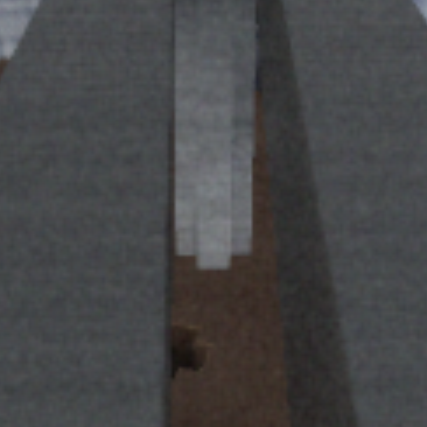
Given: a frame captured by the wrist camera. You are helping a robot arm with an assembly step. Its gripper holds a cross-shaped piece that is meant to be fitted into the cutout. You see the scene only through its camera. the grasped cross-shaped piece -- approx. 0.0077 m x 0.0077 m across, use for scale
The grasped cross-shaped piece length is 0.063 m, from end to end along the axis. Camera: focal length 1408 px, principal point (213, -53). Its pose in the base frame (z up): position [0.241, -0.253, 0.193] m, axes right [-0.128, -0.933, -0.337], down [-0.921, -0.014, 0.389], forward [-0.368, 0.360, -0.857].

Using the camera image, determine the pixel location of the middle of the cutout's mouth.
(168, 349)
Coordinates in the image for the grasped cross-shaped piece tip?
(213, 249)
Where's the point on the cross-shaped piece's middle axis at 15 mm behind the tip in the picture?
(214, 125)
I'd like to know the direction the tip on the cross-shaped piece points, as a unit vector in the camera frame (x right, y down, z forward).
[-0.01, 0.91, 0.41]
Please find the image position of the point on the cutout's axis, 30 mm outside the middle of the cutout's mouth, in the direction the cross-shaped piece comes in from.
(149, 108)
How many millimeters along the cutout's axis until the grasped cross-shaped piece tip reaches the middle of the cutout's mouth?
13.2 mm
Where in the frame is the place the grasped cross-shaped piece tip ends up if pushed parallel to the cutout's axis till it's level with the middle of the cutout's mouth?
(218, 350)
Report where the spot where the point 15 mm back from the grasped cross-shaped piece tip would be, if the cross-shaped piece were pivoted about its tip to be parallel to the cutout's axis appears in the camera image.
(205, 124)
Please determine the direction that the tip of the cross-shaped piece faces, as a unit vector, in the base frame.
[-0.99, 0.14, 0.00]
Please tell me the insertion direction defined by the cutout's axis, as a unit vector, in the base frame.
[-1.00, 0.09, 0.00]
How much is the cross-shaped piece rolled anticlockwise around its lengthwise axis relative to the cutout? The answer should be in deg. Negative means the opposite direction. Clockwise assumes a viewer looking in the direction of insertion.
21
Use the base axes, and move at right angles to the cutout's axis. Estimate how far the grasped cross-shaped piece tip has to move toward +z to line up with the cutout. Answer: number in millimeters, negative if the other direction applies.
1.5
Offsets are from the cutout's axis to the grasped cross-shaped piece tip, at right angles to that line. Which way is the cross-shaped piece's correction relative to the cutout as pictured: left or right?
Left
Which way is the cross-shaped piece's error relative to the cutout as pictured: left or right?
Right
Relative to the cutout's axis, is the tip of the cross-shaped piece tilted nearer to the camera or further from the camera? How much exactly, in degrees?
1 degree further
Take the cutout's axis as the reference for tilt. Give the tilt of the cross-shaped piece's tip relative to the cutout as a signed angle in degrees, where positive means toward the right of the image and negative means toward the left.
-3°
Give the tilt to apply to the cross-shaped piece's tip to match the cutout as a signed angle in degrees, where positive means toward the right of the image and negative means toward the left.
+3°
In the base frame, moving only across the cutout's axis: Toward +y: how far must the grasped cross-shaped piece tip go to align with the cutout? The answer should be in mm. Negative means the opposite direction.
5.3
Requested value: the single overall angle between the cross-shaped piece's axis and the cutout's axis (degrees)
3
